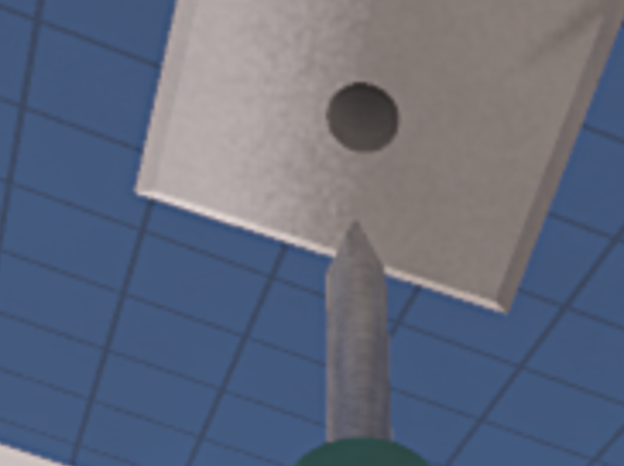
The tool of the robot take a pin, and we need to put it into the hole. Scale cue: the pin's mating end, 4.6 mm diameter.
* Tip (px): [355, 224]
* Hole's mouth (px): [362, 118]
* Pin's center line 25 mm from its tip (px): [359, 430]
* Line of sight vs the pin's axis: 34°
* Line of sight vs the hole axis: 28°
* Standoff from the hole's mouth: 4 mm
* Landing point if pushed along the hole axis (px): [361, 196]
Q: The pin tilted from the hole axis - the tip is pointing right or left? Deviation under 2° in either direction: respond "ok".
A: Left
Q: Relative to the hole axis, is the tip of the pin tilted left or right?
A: Left
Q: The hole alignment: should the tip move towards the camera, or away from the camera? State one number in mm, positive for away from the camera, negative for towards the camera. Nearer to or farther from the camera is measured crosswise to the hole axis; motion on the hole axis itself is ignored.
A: -6
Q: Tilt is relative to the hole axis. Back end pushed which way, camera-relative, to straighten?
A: Toward the camera.
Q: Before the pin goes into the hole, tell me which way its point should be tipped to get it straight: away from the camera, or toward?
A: Away
